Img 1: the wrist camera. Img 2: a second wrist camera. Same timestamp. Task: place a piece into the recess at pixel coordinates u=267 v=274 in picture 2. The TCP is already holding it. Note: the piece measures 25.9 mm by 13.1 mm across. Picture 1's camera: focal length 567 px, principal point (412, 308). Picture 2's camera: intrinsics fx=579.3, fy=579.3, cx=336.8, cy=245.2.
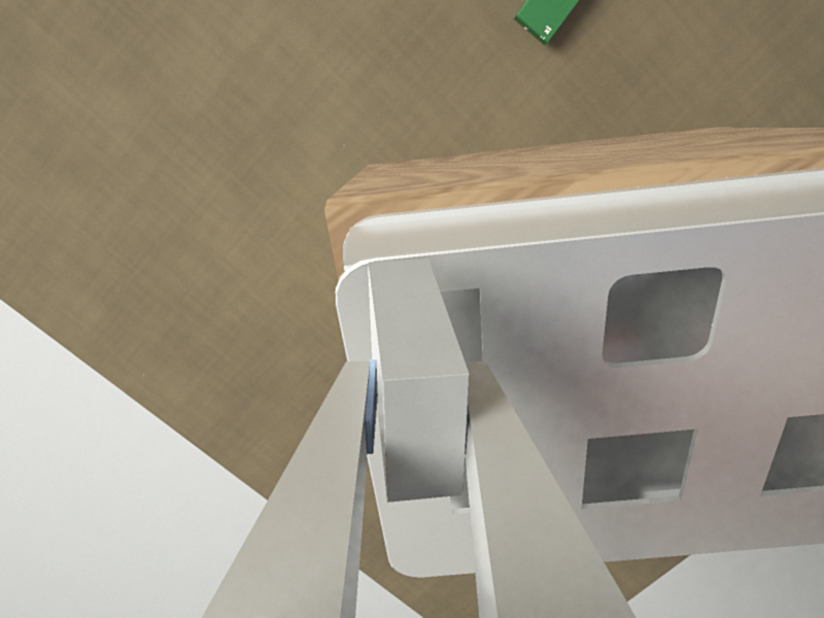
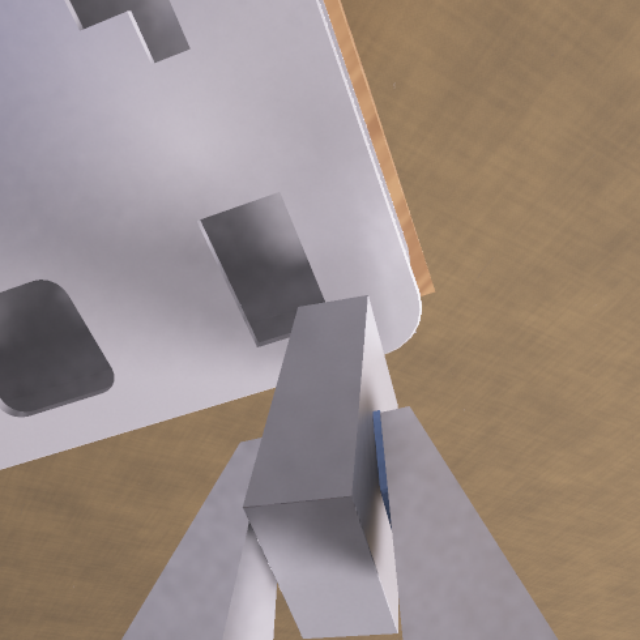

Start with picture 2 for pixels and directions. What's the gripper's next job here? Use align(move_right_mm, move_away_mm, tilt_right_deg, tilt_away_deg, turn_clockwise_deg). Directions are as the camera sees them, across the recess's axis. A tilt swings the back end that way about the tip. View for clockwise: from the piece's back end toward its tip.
align(-17.9, -10.2, 4, -5, -6)
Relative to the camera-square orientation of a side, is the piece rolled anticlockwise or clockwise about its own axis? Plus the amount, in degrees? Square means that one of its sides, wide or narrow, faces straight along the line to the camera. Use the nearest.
Anticlockwise, 19°
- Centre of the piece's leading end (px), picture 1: (399, 311)
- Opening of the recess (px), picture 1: (449, 340)
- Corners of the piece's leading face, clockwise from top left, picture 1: (367, 261), (428, 258), (427, 357), (372, 361)
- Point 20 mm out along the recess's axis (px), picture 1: (456, 391)
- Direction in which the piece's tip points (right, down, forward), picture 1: [-0.12, -0.48, 0.87]
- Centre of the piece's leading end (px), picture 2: (349, 357)
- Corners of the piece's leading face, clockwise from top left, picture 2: (298, 306), (368, 294), (397, 404), (333, 413)
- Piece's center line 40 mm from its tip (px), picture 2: (327, 550)
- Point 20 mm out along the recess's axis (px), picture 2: (252, 323)
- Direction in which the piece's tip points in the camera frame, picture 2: [0.09, -0.45, 0.89]
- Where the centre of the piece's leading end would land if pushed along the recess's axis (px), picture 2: (349, 329)
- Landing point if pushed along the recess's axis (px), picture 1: (398, 288)
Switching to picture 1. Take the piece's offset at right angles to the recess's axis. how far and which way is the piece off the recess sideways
11.5 mm left
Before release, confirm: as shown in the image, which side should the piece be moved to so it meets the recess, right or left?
Right
